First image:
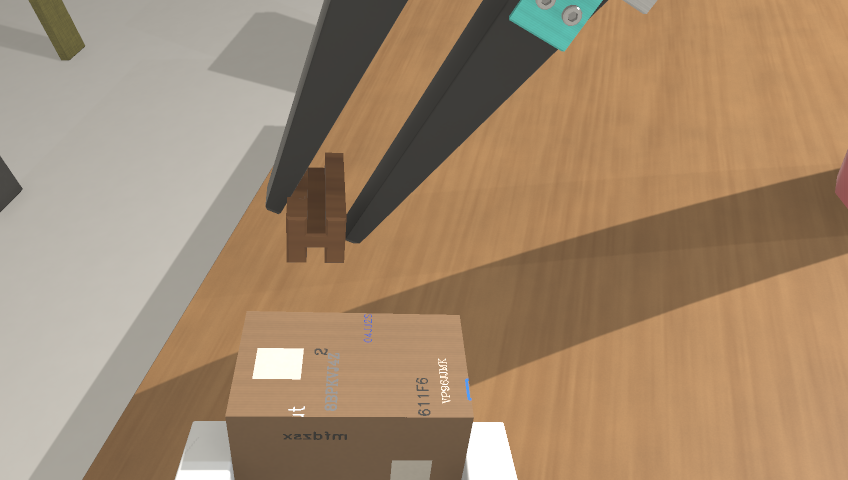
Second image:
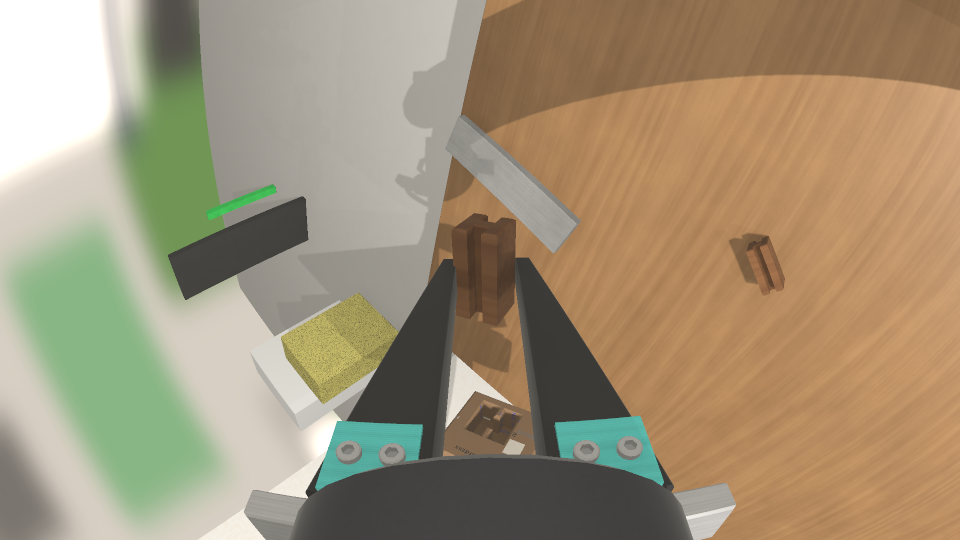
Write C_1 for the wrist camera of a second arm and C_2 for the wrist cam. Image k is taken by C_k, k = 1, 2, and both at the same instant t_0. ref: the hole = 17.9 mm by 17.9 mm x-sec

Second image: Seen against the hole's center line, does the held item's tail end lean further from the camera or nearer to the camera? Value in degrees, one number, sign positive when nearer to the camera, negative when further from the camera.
-0.9
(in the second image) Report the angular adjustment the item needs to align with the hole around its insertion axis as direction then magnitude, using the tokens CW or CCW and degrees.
CW 1.7
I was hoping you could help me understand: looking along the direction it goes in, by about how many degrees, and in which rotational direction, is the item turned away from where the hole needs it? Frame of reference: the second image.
1.7° counterclockwise
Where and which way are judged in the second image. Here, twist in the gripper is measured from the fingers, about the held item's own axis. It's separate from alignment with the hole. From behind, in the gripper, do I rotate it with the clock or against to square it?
against
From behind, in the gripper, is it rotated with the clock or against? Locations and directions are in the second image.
with
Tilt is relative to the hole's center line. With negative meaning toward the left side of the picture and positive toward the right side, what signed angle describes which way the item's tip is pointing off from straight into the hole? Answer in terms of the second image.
+3.3°
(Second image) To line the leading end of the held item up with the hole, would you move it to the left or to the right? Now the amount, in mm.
Right, 6.0 mm
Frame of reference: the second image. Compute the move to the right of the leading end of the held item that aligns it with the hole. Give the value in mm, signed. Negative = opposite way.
6.0
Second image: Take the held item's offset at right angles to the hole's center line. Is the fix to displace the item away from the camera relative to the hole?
No
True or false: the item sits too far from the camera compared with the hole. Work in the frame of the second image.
True
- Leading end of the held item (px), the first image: [315, 242]
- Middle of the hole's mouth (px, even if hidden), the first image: [336, 394]
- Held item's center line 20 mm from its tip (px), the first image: [316, 199]
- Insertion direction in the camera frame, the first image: [0.06, 0.62, -0.78]
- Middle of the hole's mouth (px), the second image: [493, 421]
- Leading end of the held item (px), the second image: [485, 310]
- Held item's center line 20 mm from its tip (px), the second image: [485, 261]
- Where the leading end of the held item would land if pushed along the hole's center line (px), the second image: [480, 411]
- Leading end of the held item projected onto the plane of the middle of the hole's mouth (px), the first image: [299, 403]
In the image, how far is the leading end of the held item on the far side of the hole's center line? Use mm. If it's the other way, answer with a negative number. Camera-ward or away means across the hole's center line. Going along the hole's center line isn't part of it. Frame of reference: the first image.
3.3
